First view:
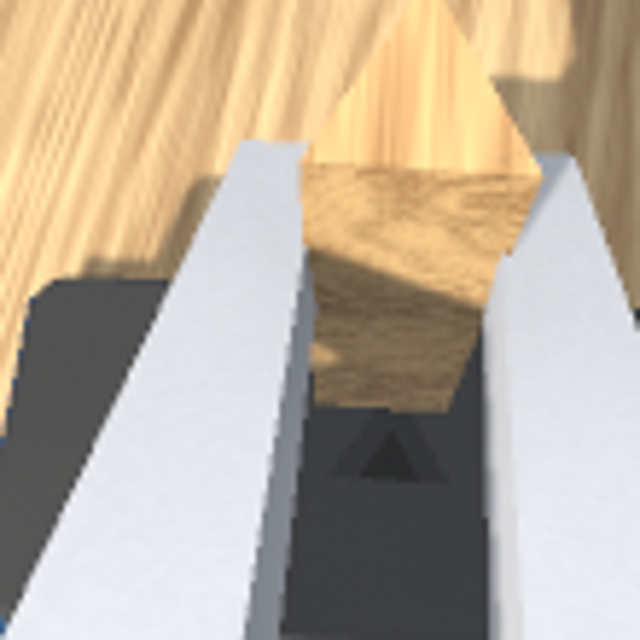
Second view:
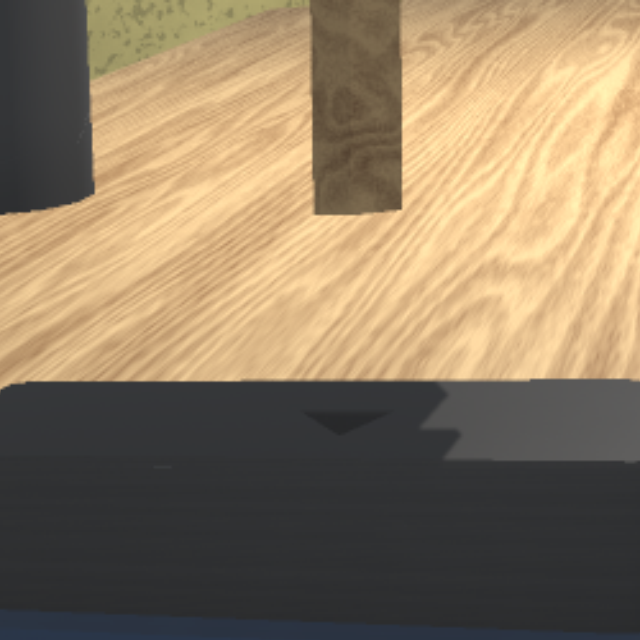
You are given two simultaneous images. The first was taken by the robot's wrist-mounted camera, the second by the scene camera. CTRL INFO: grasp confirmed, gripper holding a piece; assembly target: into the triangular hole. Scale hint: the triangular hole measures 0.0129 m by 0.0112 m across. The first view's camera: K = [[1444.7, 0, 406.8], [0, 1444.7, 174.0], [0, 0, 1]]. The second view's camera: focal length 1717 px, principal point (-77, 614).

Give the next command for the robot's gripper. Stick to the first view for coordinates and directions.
Tilt the piece's upper end 8.9° away from the viewer, pivoting on its leading end. Shift the piece 1.2 mm to the right and 2.1 mm away from the viewer. Then slide it straight in.

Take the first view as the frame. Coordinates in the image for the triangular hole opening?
(390, 446)

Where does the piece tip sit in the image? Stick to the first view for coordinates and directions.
(382, 370)

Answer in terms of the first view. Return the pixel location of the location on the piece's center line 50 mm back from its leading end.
(408, 202)

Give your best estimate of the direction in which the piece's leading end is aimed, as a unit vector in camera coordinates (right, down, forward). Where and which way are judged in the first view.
[-0.05, 0.33, 0.94]

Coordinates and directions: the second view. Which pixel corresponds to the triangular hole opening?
(344, 419)

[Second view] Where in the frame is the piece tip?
(355, 213)

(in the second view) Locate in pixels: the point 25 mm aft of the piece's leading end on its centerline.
(353, 25)

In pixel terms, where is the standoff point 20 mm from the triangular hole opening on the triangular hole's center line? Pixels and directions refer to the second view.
(345, 282)

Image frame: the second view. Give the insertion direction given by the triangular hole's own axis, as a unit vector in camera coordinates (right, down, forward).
[0.09, 0.92, 0.39]

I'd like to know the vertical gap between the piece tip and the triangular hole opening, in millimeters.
29.2 mm

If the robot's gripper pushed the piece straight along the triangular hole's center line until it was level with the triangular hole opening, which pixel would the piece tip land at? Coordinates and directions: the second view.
(354, 414)

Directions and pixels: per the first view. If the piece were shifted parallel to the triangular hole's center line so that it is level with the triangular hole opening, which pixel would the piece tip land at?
(378, 464)

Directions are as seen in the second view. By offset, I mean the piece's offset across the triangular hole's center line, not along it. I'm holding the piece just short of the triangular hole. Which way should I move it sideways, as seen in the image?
Left.
